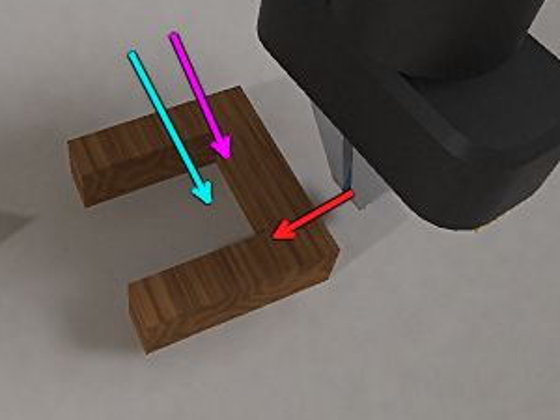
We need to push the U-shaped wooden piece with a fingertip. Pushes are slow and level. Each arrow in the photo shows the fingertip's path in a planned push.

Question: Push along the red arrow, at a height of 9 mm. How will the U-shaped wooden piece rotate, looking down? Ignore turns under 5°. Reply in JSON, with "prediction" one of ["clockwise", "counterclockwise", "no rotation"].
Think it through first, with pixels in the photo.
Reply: The push goes from (350, 193) to (276, 236).
In the photo, it goes mostly left.
The center of mass is at (212, 203).
The push's line passes below the center of mass.
Pushing left, below the center of mass, turns it clockwise.
Answer: {"prediction": "clockwise"}
